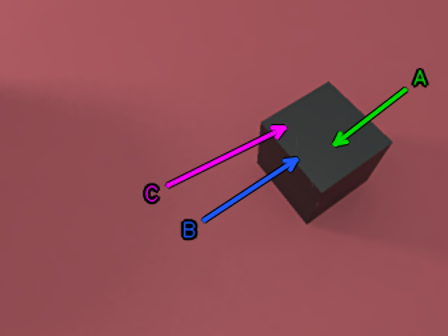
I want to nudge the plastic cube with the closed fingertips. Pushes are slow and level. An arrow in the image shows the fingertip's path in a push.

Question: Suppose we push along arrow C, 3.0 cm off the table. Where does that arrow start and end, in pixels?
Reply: From [168, 185] to [284, 127]

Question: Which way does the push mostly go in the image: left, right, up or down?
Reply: right

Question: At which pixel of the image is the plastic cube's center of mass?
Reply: [317, 153]

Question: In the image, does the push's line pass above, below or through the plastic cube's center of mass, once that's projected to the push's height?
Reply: Above it

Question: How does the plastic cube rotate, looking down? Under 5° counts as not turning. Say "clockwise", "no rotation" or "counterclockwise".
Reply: clockwise
